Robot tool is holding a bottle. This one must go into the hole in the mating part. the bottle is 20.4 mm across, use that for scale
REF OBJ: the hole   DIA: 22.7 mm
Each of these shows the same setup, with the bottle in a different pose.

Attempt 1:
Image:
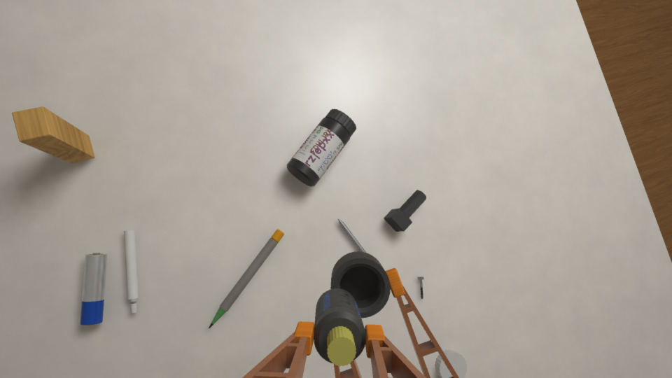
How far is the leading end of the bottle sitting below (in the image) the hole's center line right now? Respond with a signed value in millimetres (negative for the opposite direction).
+6
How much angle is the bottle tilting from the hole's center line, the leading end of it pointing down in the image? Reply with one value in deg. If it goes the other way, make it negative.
+1.7
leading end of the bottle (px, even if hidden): (336, 308)
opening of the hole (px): (360, 288)
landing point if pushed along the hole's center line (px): (336, 299)
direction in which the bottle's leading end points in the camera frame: [-0.03, 0.04, 1.00]

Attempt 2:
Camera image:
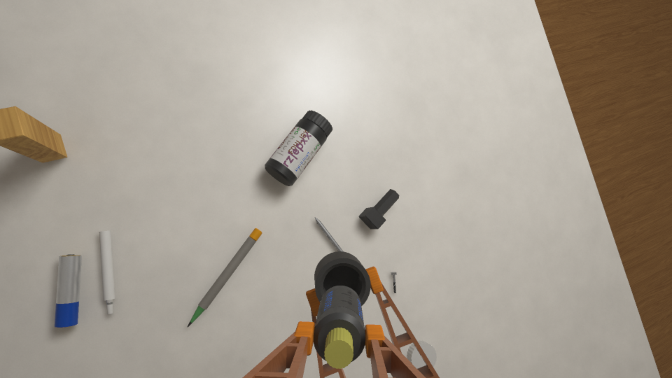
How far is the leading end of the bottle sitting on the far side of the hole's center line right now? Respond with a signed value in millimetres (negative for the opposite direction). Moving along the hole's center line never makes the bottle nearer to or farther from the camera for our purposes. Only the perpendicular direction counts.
+1
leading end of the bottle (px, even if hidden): (340, 304)
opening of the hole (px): (343, 286)
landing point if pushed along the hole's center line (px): (336, 289)
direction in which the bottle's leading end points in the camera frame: [0.02, 0.00, 1.00]

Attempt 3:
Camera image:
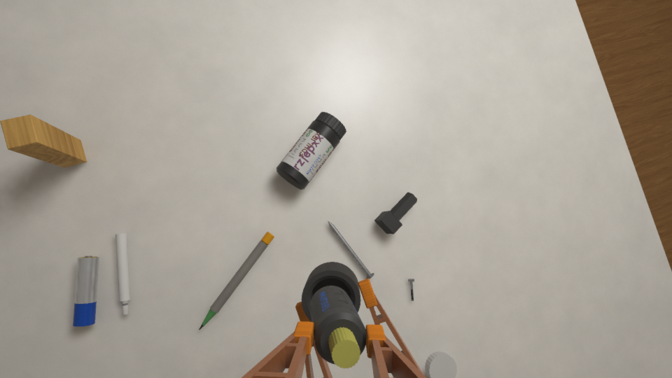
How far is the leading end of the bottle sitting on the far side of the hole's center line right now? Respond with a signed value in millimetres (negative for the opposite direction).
-3
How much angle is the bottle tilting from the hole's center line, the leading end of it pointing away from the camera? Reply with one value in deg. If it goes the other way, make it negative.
+1.0
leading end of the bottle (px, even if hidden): (330, 305)
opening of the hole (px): (331, 299)
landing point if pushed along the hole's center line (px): (331, 295)
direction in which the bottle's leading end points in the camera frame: [-0.11, 0.00, 0.99]

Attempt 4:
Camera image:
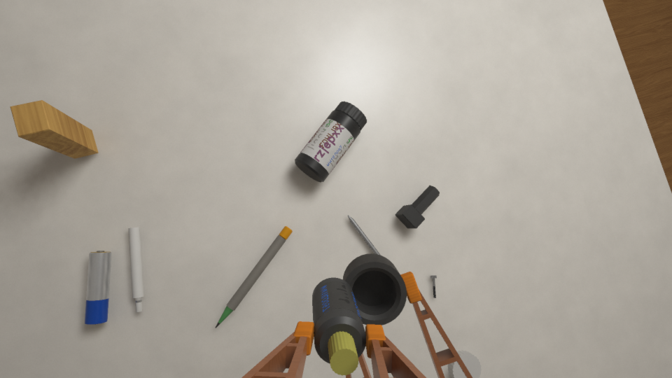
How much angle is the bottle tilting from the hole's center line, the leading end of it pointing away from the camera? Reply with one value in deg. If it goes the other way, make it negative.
-8.2
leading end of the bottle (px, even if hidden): (332, 295)
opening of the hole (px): (374, 294)
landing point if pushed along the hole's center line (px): (332, 294)
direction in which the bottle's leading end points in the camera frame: [-0.08, -0.14, 0.99]

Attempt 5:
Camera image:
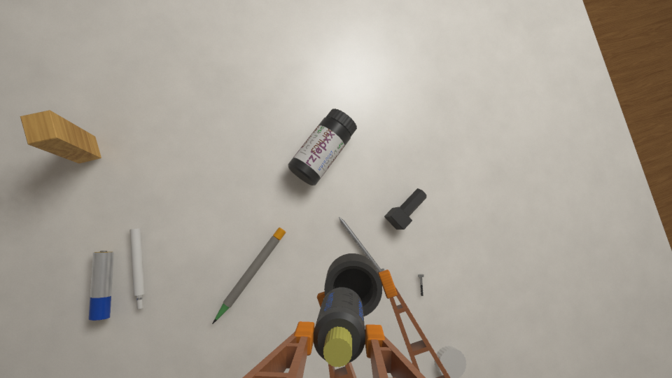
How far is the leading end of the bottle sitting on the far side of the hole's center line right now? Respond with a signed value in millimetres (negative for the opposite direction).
+3
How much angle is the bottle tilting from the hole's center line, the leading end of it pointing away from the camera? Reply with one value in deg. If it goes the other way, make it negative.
+1.6
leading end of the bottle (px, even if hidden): (342, 306)
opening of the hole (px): (353, 289)
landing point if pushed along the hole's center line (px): (342, 294)
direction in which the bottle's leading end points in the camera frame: [0.05, 0.02, 1.00]

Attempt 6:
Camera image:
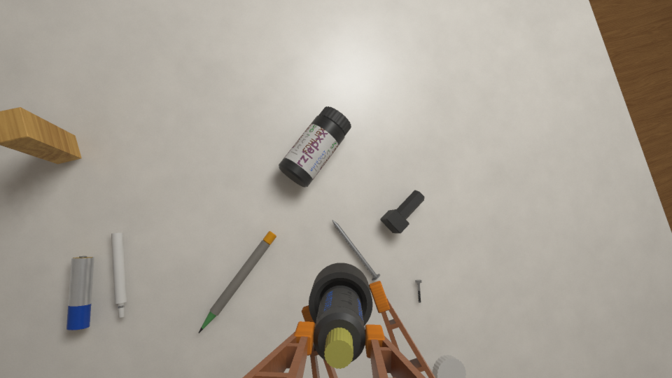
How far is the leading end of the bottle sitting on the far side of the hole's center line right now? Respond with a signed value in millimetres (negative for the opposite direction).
0
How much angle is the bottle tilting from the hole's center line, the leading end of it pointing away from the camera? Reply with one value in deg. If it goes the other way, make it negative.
0.0
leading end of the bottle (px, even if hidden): (340, 304)
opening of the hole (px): (340, 304)
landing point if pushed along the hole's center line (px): (340, 304)
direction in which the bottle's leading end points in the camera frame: [0.02, 0.00, 1.00]

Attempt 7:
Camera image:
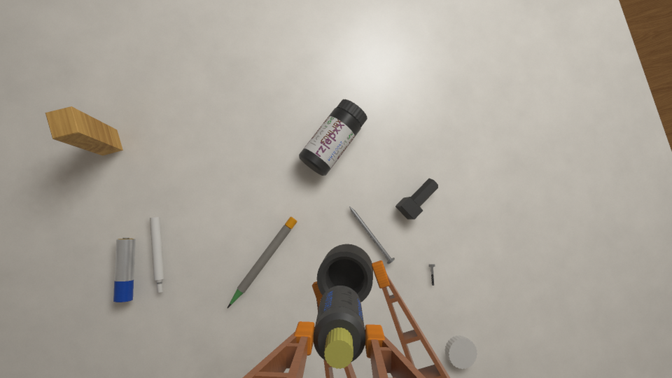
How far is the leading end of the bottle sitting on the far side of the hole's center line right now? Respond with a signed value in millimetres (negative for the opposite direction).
+5
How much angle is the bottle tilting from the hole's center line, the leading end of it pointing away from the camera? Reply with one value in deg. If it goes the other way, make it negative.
+2.9
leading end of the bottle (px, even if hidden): (340, 304)
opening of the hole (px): (344, 279)
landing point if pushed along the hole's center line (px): (344, 287)
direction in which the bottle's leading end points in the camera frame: [0.02, 0.00, 1.00]
